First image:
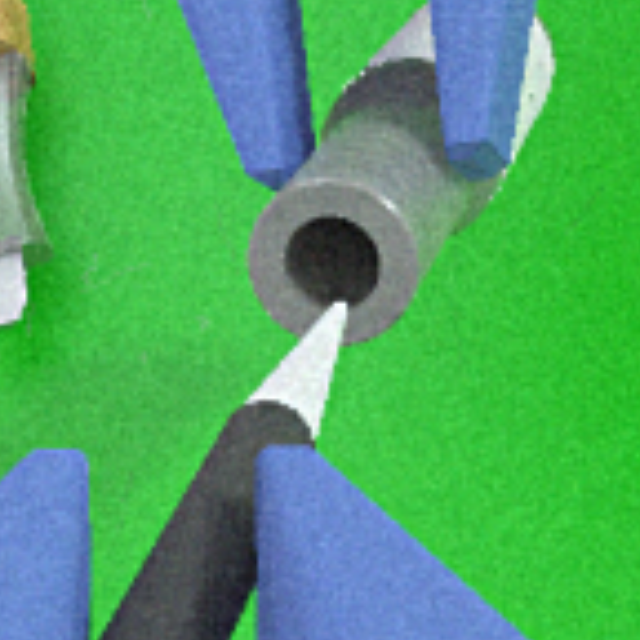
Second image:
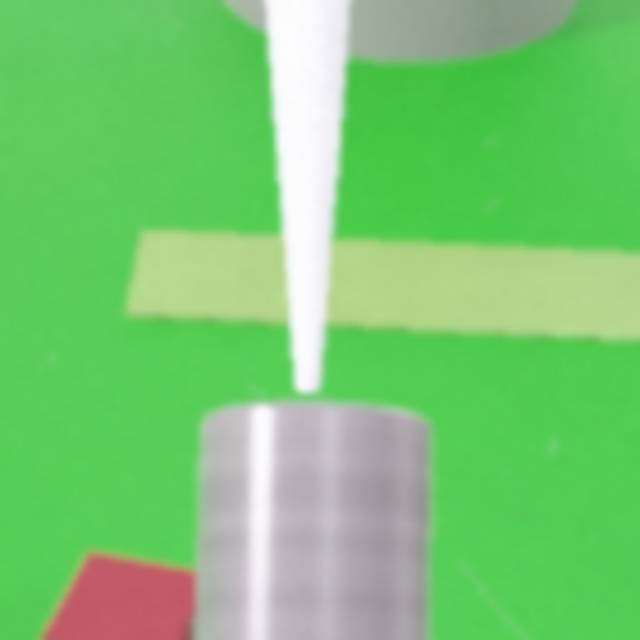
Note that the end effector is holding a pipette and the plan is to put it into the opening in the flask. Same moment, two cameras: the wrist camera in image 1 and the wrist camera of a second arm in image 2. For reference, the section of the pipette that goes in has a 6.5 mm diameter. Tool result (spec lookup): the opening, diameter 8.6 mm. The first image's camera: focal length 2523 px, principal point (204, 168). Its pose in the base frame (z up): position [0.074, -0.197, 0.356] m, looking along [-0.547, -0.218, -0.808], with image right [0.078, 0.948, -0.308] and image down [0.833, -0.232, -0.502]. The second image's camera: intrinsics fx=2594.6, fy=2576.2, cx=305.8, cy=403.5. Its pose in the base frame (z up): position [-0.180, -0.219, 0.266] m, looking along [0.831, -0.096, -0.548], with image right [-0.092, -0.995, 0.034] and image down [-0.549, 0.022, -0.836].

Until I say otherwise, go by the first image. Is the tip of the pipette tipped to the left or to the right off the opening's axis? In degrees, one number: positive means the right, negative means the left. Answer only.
-1
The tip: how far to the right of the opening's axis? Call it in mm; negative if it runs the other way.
+1.2
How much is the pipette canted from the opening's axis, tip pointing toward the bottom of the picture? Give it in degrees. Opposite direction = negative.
-1
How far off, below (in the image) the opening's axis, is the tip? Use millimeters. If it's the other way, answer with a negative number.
+3.3
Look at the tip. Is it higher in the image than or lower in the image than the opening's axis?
Lower
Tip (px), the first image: (339, 308)
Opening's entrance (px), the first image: (331, 264)
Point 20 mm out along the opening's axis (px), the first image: (286, 326)
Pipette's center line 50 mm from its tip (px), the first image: (226, 523)
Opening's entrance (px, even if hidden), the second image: (316, 420)
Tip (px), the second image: (308, 391)
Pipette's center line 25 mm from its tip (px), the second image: (308, 41)
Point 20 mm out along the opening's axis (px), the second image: (322, 130)
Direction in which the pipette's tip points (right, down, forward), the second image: [0.00, 0.98, -0.20]
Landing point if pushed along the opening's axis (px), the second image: (307, 429)
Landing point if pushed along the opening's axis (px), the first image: (345, 300)
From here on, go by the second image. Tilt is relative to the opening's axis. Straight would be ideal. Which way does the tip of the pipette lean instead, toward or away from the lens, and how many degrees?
Toward the lens, 2°
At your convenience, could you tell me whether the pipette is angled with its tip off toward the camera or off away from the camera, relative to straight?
Toward
